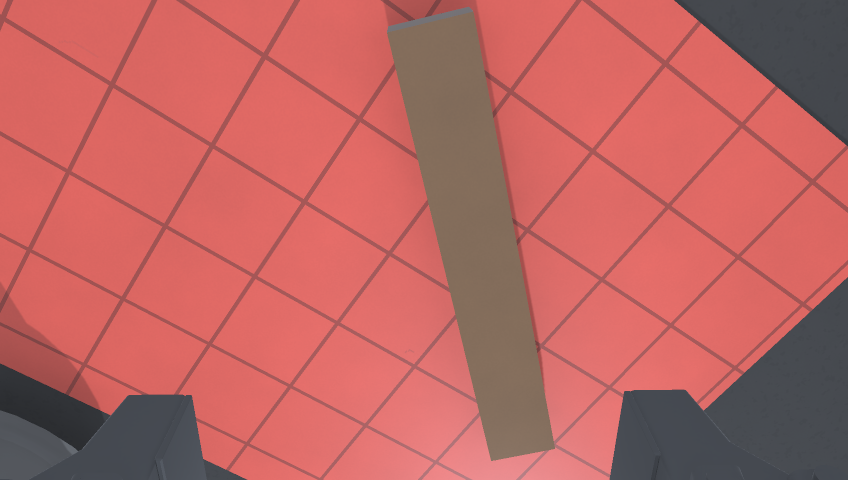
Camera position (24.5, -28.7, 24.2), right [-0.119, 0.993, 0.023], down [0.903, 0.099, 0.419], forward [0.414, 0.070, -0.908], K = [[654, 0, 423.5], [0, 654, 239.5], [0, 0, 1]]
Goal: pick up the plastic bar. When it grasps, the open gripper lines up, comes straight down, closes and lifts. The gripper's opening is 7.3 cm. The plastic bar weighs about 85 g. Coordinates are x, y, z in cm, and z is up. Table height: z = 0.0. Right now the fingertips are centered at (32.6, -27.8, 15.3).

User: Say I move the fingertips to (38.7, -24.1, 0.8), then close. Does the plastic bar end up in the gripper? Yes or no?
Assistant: Yes

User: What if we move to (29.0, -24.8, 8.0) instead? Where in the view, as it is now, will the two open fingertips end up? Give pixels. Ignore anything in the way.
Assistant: (395, 146) and (677, 146)
